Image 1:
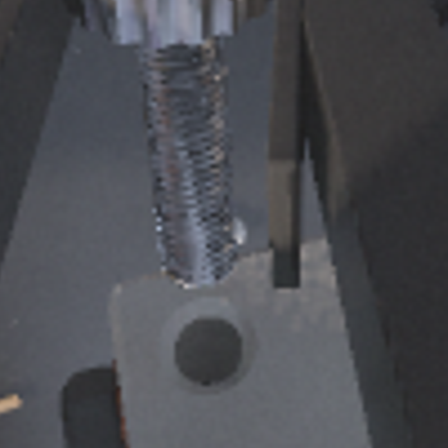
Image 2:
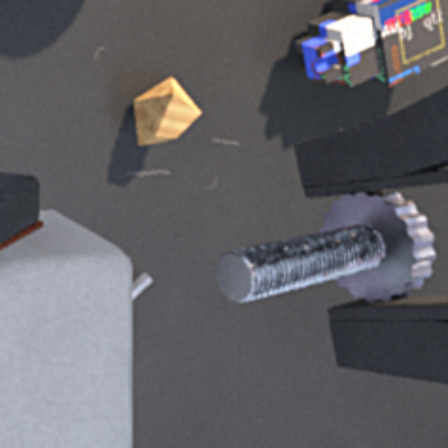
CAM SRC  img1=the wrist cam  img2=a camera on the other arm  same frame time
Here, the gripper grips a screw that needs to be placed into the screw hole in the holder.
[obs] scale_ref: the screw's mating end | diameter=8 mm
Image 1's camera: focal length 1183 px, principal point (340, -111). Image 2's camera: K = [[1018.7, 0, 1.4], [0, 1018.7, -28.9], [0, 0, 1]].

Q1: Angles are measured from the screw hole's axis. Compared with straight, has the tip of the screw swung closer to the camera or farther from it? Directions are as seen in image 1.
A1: closer
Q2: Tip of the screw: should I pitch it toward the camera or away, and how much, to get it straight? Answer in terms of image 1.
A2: Away, 18°
